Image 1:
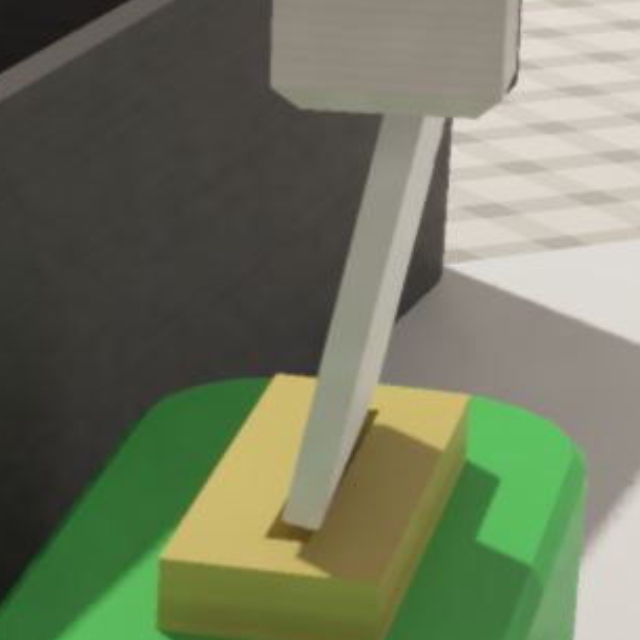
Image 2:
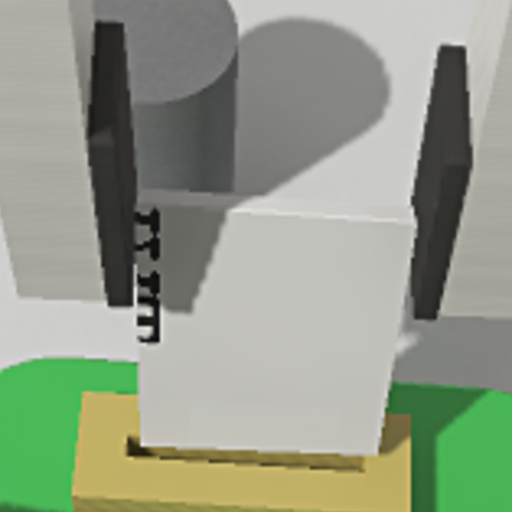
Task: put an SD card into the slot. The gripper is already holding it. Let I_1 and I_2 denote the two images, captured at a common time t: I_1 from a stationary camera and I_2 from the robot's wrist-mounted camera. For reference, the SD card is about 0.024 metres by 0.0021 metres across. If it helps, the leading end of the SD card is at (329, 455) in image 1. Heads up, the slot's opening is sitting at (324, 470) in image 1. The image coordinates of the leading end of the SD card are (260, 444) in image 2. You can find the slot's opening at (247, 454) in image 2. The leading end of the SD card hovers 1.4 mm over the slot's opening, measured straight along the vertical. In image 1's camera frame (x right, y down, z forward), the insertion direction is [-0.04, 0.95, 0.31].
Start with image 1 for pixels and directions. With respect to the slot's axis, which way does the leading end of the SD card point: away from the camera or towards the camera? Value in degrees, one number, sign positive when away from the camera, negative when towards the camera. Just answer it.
2
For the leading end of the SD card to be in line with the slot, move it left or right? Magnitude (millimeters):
left, 0.3 mm
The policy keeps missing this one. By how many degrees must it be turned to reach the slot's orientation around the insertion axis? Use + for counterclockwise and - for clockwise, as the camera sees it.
-2°
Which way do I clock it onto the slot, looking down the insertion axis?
Clockwise
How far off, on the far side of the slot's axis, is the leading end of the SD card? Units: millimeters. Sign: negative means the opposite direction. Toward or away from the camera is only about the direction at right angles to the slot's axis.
-1.3
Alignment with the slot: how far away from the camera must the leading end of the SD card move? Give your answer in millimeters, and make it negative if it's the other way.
1.3
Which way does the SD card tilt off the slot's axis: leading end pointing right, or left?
left
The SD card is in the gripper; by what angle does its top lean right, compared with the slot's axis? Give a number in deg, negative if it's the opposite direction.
10
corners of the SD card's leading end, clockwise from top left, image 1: (340, 386), (374, 395), (318, 532), (281, 522)
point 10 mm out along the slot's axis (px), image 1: (334, 306)
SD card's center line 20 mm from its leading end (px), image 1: (413, 130)
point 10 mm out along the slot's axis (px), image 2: (249, 404)
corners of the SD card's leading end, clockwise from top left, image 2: (141, 431), (376, 441), (377, 456), (140, 447)
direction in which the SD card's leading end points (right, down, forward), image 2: [-0.16, 0.59, 0.79]
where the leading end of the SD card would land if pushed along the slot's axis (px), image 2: (259, 450)
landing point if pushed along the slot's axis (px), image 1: (328, 478)
